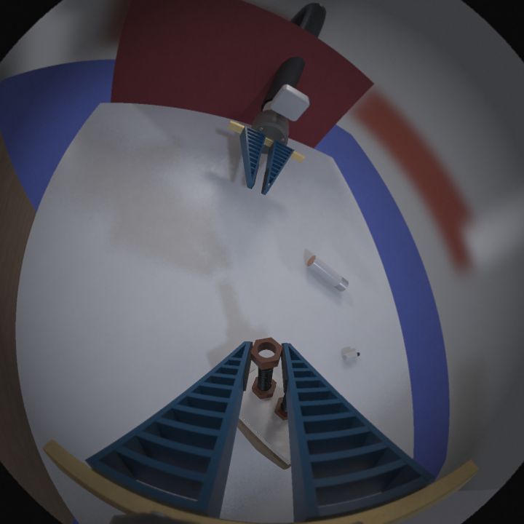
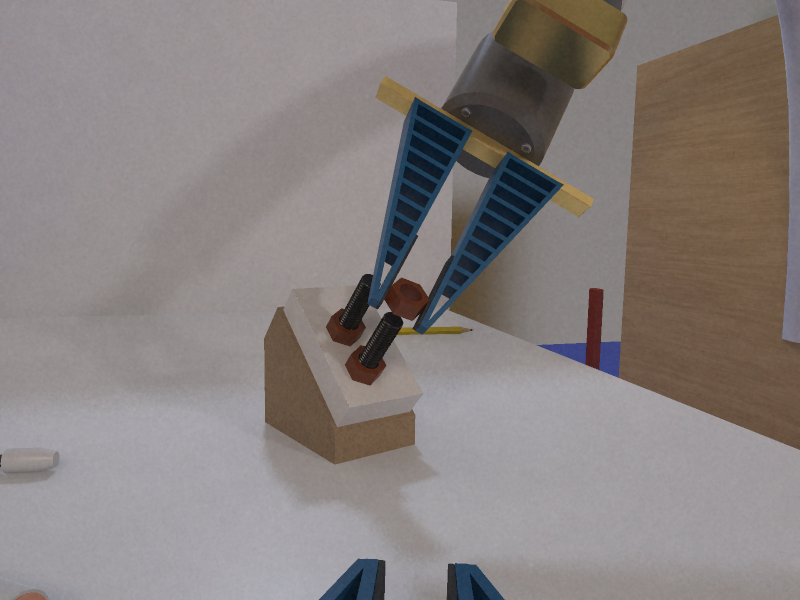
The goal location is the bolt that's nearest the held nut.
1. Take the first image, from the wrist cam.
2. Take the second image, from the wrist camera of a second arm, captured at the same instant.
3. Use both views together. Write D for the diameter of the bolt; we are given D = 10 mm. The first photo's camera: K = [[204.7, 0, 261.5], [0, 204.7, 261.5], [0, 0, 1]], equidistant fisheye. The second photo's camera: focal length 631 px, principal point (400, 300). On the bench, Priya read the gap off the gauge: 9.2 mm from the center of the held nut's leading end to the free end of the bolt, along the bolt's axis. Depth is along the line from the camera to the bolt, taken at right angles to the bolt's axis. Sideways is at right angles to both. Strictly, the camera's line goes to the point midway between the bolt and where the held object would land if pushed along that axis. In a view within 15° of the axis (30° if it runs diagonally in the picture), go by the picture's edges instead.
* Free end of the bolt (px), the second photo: (393, 319)
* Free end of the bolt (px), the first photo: (265, 364)
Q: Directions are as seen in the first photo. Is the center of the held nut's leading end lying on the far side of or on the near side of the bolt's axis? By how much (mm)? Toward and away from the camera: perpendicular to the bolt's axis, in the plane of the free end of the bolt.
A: 0 mm
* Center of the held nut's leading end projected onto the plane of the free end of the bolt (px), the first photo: (265, 365)
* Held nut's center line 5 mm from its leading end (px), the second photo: (407, 298)
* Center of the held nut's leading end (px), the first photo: (266, 357)
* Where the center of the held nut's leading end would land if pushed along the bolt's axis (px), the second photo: (394, 319)
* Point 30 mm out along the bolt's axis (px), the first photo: (268, 335)
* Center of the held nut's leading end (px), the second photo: (402, 305)
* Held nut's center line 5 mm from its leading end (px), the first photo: (266, 352)
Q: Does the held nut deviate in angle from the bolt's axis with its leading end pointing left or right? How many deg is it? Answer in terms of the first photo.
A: Right, 1°
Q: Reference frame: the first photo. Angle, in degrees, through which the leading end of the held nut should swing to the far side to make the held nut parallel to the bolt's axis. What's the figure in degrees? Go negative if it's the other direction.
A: -3
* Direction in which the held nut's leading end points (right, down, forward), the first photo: [-0.01, 0.84, 0.54]
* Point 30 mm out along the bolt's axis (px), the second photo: (422, 272)
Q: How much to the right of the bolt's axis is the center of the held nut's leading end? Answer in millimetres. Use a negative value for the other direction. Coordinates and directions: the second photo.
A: 0
